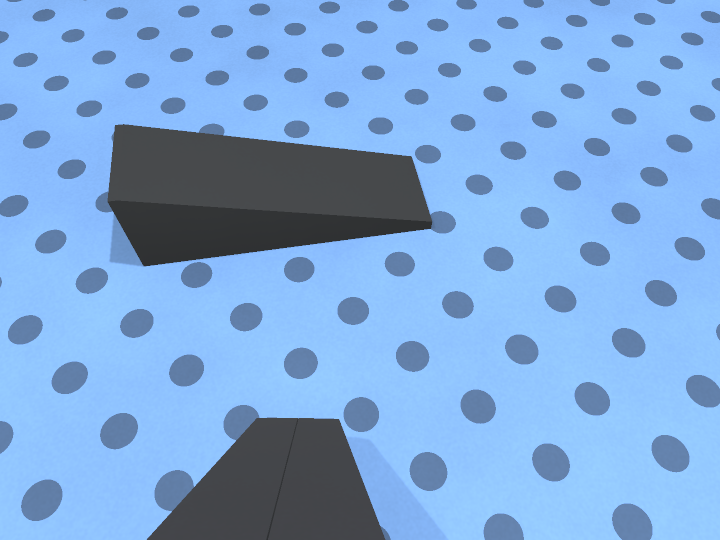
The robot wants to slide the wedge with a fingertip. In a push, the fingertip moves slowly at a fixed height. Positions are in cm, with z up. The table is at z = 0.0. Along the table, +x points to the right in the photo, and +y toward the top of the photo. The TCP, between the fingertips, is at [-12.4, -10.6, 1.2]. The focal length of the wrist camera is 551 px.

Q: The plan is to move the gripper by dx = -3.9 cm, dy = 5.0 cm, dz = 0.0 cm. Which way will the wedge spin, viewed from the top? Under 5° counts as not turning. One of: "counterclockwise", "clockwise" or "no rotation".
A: clockwise

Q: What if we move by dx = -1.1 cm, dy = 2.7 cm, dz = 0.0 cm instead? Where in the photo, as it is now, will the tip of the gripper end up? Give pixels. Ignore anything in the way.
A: [256, 298]

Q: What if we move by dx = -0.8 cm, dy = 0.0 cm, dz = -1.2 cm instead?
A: [263, 443]

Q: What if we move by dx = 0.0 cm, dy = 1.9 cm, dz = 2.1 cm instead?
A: [296, 278]

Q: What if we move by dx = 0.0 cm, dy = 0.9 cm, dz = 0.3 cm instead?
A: [300, 374]
